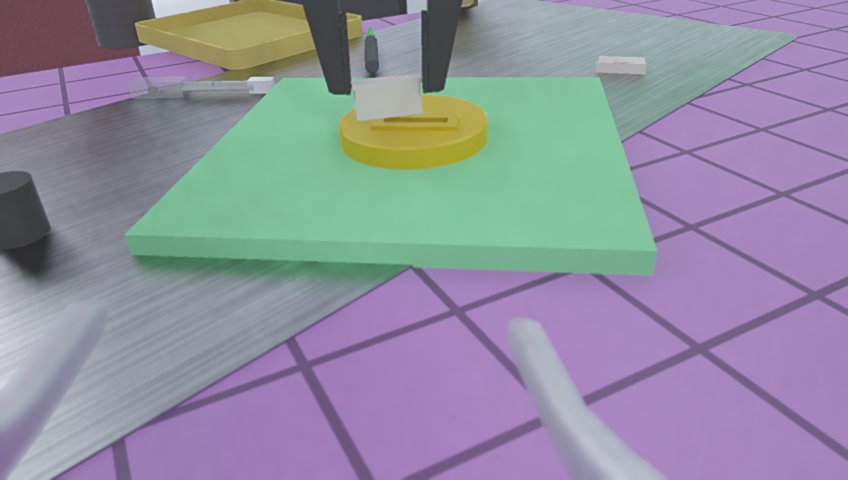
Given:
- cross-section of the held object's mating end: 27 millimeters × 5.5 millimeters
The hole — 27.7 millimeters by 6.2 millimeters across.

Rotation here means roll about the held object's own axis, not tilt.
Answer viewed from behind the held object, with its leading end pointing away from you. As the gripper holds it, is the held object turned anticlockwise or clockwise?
Anticlockwise
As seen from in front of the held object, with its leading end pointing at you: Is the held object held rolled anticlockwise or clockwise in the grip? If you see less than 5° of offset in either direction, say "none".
Clockwise
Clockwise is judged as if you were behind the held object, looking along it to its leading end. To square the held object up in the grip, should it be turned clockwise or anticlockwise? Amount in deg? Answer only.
Clockwise, 10°
